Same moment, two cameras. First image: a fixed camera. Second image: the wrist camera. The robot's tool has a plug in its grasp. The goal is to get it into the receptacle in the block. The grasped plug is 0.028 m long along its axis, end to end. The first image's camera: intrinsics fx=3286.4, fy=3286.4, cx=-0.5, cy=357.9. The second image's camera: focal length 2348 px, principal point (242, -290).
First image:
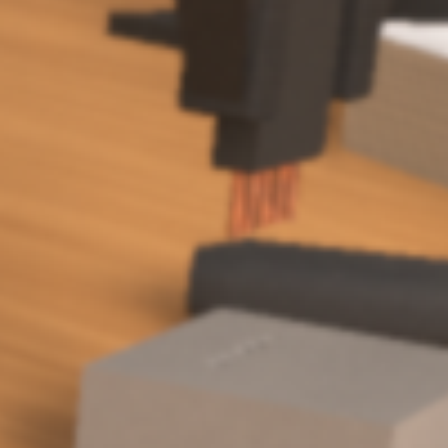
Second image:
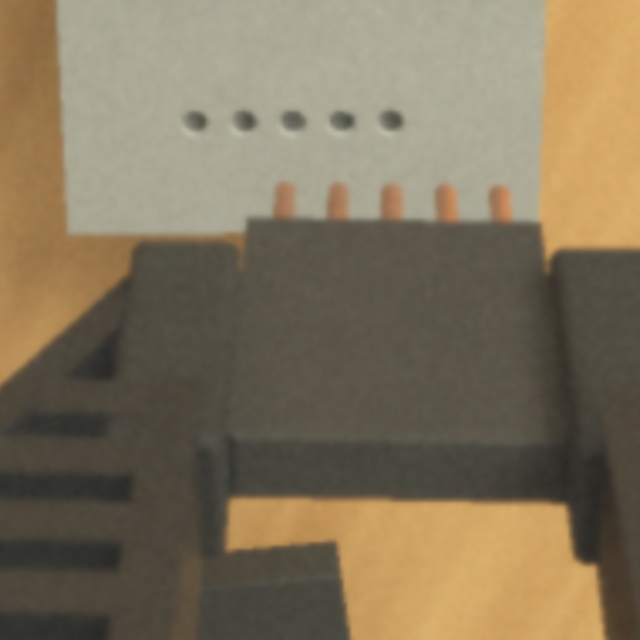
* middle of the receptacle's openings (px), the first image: (242, 350)
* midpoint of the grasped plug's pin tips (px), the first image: (261, 227)
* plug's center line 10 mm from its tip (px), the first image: (272, 124)
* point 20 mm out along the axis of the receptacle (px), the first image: (262, 152)
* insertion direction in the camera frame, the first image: [-0.08, 0.97, 0.23]
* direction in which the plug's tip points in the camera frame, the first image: [-0.09, 0.97, 0.21]
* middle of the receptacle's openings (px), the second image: (292, 123)
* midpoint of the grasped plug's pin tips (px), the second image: (391, 192)
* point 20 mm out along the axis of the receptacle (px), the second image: (292, 287)
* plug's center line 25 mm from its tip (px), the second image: (397, 439)
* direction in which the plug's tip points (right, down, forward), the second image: [0.05, -0.36, 0.93]
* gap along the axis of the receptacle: 13.9 mm
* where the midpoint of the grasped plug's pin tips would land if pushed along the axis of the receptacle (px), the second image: (383, 84)
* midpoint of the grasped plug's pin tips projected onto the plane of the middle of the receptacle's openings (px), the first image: (246, 367)

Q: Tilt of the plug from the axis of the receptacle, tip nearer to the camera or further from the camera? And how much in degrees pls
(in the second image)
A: nearer, 0.1°

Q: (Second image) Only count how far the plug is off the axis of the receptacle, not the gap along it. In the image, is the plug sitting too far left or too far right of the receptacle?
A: Right

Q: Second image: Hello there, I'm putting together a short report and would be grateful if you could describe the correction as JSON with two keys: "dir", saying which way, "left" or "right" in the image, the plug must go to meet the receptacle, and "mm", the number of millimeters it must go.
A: {"dir": "left", "mm": 6.6}

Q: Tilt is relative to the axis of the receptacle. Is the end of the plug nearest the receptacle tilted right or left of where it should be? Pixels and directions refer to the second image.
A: right

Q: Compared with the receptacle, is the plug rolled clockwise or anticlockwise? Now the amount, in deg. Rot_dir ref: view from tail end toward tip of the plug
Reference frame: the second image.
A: clockwise, 0.2°

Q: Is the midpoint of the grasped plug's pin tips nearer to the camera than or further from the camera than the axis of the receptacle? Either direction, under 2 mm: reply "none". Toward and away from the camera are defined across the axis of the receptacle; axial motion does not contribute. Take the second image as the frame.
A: nearer

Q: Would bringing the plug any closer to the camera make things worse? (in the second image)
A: Yes

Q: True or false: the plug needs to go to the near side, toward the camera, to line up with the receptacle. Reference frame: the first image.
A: False

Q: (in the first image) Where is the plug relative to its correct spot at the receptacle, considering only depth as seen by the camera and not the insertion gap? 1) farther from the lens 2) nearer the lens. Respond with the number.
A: 2
